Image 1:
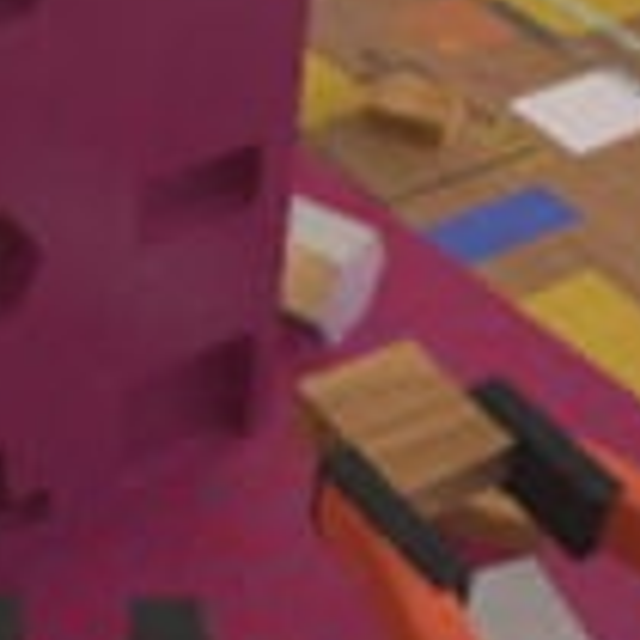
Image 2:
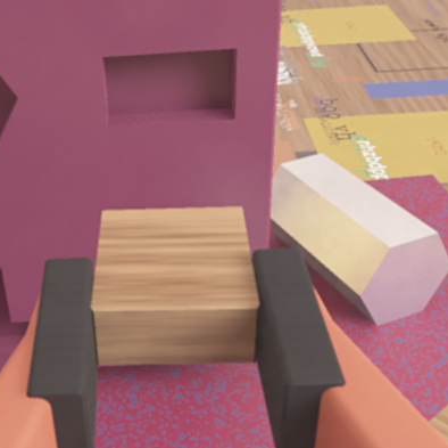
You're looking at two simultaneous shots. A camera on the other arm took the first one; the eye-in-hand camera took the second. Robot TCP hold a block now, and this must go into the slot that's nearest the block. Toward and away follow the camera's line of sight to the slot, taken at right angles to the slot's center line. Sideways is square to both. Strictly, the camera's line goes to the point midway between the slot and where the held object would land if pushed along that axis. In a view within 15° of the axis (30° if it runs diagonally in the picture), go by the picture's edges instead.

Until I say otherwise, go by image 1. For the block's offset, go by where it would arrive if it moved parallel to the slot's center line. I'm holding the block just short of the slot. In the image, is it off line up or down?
down

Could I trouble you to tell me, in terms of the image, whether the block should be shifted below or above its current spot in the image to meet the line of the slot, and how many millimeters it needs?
Above, 5.4 mm

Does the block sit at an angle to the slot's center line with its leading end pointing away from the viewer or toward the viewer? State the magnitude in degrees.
away, 1.7°
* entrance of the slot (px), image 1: [200, 196]
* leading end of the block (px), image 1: [349, 382]
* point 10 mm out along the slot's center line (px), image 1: [228, 223]
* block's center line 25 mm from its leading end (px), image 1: [439, 476]
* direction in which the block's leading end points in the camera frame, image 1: [-0.50, -0.53, 0.68]
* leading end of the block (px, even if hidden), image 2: [172, 234]
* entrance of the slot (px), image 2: [170, 88]
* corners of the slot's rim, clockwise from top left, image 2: [102, 57], [236, 48], [235, 119], [107, 127]
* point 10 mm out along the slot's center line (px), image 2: [172, 106]
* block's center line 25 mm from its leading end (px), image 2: [174, 323]
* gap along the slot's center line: 52.7 mm
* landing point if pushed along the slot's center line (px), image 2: [160, 112]
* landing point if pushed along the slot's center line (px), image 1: [188, 222]

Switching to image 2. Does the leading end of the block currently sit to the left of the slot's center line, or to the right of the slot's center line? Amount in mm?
left, 3.0 mm

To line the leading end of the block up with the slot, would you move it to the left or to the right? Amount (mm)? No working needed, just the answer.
right, 3.0 mm
